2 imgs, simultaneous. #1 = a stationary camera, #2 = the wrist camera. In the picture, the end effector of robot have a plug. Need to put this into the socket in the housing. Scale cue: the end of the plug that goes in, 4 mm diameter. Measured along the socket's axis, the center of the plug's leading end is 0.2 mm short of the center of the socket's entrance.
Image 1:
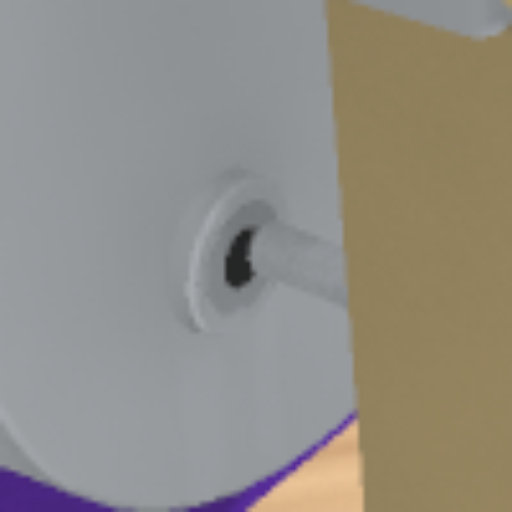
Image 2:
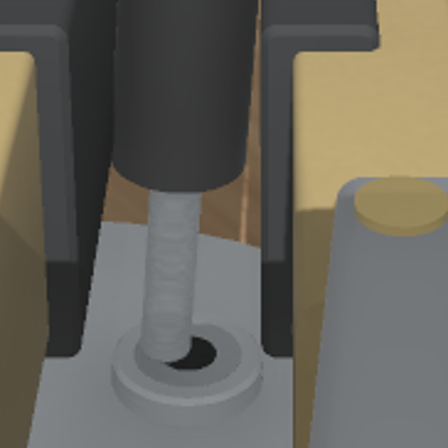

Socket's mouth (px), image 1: [243, 257]
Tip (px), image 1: [260, 244]
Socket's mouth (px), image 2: [187, 353]
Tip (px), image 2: [165, 352]
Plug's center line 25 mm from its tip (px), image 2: [183, 76]
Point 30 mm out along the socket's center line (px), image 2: [195, 18]
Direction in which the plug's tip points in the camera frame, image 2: [-0.08, 0.93, 0.36]
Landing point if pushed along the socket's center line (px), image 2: [165, 354]
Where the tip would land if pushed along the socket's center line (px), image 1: [258, 243]
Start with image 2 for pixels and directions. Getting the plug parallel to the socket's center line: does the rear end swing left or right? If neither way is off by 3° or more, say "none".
none
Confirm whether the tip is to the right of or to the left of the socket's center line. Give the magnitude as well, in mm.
Left, 1.8 mm
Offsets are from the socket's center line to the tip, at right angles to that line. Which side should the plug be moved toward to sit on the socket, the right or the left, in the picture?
right
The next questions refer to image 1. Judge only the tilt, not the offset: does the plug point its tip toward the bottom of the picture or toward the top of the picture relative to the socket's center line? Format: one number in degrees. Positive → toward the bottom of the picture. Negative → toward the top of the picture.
-1
